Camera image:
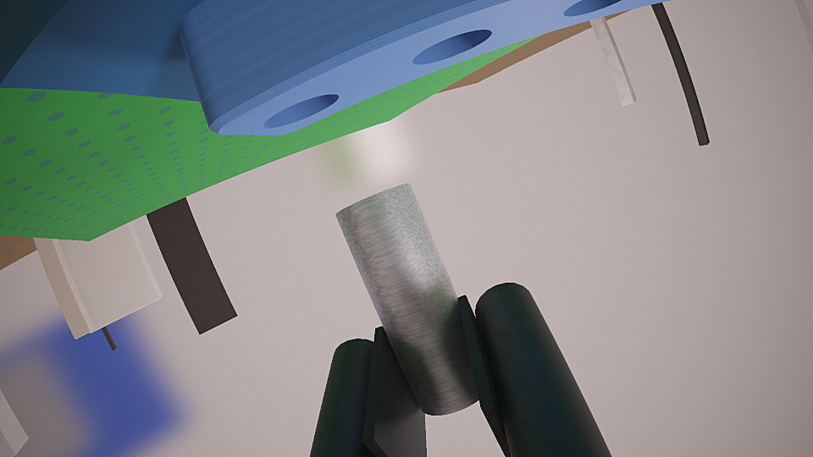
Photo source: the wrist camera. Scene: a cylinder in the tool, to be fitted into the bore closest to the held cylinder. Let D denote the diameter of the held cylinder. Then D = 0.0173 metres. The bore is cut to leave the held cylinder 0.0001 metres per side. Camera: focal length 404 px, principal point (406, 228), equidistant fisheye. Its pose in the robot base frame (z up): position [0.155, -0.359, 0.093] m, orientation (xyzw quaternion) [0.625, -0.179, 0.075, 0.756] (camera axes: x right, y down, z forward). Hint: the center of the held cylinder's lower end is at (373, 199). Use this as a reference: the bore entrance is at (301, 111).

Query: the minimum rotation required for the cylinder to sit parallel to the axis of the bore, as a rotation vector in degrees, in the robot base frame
[8, -2, 0]
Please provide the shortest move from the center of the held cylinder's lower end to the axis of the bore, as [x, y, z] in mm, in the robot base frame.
[-7.4, 0.5, 0.0]
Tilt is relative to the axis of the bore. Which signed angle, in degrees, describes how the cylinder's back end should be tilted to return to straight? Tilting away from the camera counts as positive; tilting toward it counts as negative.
+8°
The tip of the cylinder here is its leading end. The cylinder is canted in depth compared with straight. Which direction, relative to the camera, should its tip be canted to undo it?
Toward the camera
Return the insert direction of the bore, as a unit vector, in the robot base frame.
[0.00, 0.00, -1.00]
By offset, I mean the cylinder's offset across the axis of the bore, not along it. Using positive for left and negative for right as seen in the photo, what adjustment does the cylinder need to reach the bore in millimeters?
+7.3 mm
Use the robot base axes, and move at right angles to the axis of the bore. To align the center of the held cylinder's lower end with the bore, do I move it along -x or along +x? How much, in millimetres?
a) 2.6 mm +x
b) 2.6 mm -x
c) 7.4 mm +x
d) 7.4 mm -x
d
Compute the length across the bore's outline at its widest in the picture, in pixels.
81 px
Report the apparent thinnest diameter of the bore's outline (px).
17 px
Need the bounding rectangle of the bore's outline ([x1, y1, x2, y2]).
[263, 94, 338, 128]
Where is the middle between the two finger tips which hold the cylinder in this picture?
(439, 350)
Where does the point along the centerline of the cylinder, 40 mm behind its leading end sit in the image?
(444, 366)
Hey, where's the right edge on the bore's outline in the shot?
(339, 96)
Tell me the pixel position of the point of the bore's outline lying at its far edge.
(305, 118)
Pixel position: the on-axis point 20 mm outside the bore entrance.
(335, 196)
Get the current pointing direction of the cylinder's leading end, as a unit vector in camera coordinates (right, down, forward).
[-0.39, -0.92, -0.02]
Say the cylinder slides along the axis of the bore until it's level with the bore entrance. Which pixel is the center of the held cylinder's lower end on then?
(332, 97)
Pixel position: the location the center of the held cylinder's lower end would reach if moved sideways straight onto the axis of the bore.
(341, 211)
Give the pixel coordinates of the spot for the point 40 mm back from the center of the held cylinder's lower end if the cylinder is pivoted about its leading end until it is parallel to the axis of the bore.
(438, 358)
